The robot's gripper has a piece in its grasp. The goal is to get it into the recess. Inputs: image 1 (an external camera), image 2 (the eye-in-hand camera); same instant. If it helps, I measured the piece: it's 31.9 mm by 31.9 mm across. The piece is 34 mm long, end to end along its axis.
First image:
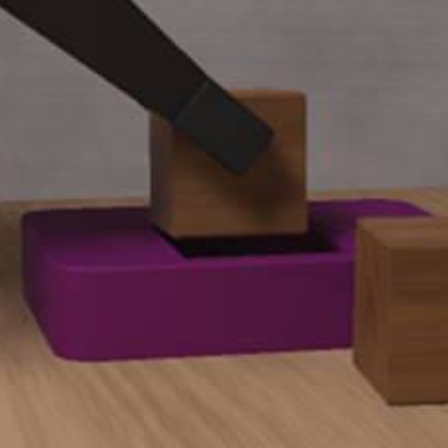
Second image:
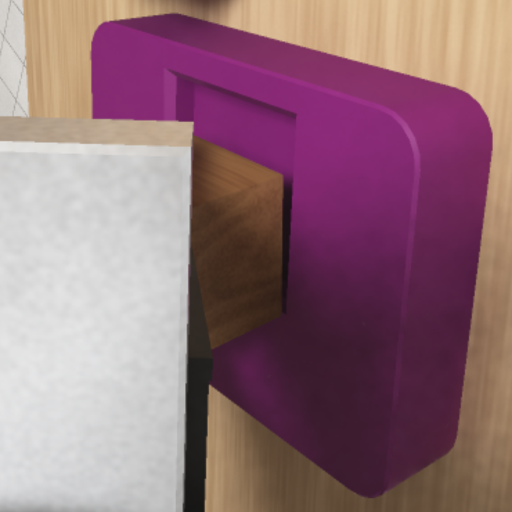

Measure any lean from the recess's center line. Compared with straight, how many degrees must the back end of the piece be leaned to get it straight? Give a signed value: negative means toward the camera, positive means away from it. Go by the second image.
-2°

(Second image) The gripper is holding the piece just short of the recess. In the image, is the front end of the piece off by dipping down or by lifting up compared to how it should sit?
up

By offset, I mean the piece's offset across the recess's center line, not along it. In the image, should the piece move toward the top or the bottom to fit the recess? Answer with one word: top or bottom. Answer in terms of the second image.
top

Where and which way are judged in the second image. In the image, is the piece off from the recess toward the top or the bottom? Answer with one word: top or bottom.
bottom

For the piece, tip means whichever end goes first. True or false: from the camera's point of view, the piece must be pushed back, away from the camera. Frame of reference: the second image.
True
